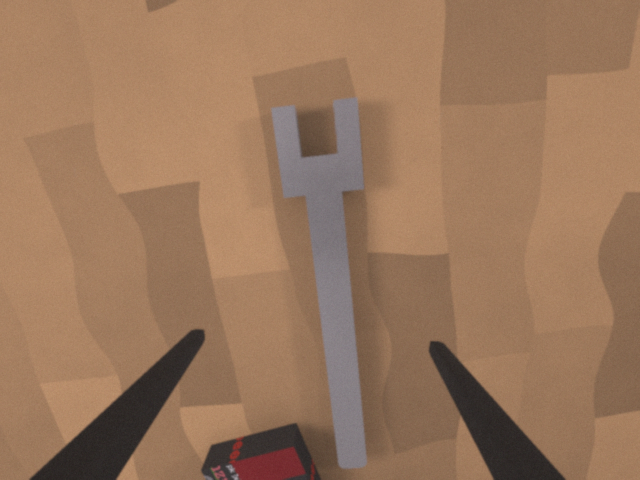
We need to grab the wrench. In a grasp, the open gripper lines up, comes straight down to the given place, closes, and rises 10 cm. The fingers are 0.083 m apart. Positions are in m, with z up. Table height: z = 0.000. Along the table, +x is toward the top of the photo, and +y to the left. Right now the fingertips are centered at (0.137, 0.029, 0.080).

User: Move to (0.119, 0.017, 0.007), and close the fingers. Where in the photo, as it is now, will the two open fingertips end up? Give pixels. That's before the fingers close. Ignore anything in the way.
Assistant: (273, 294) and (407, 301)

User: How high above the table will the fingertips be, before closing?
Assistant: 0.007 m

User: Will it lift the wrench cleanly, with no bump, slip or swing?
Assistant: Yes

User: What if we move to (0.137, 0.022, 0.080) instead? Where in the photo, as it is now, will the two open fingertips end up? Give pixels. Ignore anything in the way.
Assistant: (222, 335) and (447, 346)

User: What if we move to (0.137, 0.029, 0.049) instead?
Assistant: (229, 298) and (406, 307)

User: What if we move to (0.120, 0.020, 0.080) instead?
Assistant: (233, 376) and (449, 387)

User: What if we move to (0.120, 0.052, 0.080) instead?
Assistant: (150, 374) and (365, 385)
